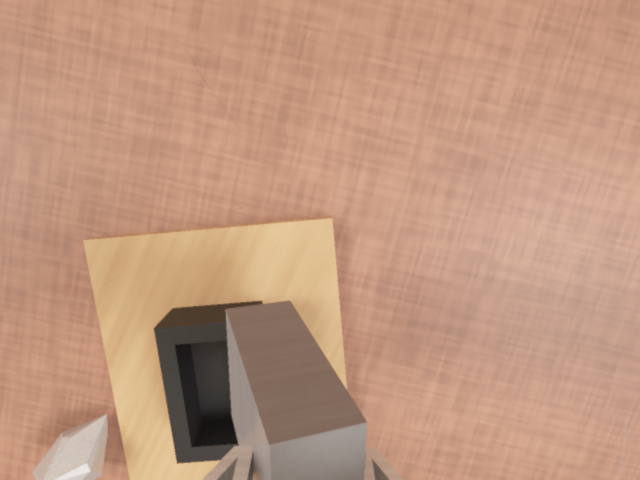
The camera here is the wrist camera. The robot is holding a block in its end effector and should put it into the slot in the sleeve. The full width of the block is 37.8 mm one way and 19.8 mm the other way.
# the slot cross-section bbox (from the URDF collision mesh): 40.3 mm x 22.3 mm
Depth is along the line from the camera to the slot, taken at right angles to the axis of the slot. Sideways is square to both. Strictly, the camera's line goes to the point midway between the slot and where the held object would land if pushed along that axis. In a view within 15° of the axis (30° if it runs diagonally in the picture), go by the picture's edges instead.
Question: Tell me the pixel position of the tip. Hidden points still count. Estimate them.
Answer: (260, 358)
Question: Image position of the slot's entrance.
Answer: (214, 394)
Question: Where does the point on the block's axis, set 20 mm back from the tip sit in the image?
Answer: (275, 396)
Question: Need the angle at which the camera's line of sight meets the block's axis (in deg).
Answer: 34
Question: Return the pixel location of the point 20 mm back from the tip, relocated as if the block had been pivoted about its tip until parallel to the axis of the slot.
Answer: (250, 391)
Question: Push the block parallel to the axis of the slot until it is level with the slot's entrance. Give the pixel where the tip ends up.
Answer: (265, 340)
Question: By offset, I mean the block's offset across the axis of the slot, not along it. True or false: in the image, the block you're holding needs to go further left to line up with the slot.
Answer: True
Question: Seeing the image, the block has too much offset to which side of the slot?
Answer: The right
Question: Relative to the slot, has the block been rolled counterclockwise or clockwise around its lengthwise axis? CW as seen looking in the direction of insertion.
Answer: Clockwise
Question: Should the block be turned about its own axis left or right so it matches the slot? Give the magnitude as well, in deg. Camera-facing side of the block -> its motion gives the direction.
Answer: 5° left
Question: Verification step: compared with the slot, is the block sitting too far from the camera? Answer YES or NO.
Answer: NO
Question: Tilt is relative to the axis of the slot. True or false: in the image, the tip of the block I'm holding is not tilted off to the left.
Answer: False
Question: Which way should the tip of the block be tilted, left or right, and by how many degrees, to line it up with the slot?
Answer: Right, 21 degrees
